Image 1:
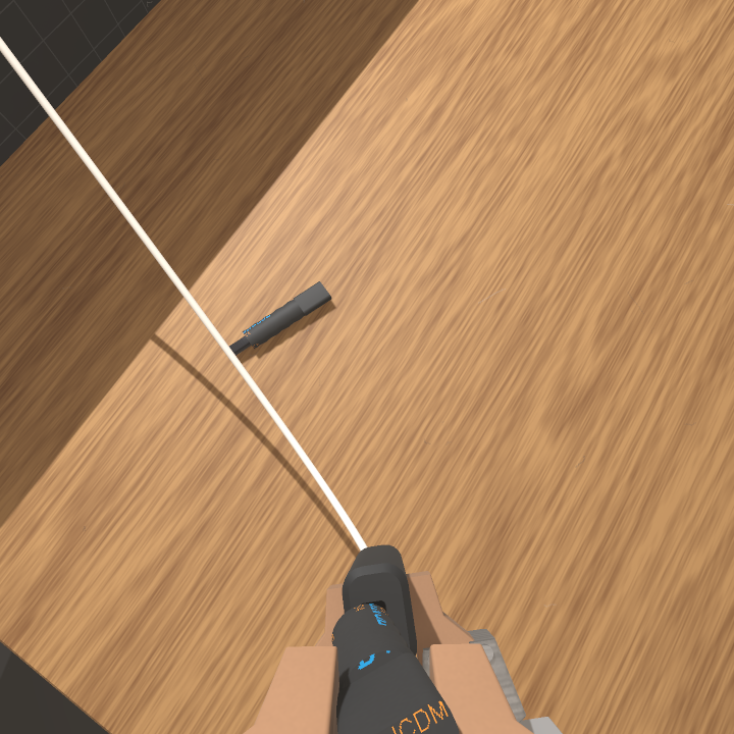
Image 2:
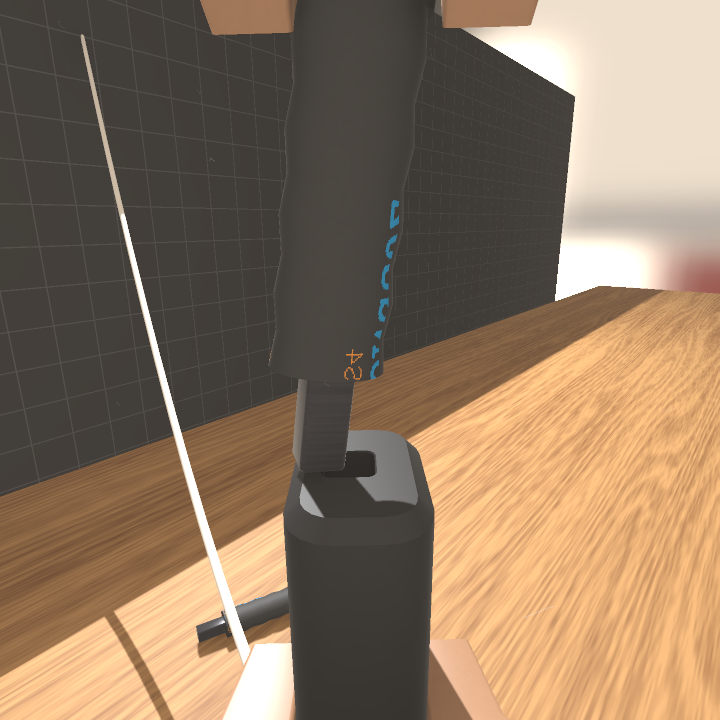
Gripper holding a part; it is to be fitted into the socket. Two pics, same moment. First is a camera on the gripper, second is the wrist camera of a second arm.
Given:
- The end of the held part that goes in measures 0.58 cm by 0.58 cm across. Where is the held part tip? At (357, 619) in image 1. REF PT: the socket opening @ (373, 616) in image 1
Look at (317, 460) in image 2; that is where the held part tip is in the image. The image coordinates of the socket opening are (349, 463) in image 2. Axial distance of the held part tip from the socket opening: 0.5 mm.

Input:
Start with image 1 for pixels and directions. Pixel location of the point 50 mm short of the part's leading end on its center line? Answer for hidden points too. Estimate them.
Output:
(380, 688)
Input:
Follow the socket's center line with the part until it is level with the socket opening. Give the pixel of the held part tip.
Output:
(358, 619)
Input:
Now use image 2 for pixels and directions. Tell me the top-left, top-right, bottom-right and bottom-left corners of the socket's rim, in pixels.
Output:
(325, 451), (374, 451), (376, 476), (321, 477)
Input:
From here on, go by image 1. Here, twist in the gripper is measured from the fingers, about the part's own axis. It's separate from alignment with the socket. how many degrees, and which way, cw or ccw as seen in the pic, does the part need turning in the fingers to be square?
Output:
24.8° cw
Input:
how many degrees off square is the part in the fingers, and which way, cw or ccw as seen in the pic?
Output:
24.8° ccw
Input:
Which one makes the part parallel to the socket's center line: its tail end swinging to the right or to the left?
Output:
Left
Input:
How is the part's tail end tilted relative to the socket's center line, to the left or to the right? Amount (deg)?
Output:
Right, 7.2°
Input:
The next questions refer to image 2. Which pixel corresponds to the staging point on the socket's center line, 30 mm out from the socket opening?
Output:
(344, 219)
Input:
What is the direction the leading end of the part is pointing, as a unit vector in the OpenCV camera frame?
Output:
[-0.12, 0.95, 0.28]
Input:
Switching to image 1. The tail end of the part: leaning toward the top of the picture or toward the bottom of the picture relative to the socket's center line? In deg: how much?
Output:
Up, 1.2°
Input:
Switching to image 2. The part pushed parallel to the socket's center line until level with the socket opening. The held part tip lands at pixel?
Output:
(317, 464)
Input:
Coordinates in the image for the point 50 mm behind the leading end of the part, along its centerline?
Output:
(364, 8)
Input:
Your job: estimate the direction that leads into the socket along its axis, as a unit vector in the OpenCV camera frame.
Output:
[0.01, 0.96, 0.29]
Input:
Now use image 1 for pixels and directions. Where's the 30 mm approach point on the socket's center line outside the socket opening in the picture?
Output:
(369, 652)
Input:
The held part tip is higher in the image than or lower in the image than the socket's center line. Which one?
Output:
Lower
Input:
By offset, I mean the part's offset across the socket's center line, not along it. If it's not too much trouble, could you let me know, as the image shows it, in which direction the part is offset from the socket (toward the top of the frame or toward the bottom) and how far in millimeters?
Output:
Toward the bottom of the frame, 0.6 mm
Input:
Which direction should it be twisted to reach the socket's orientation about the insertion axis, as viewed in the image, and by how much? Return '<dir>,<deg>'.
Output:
clockwise,17.7
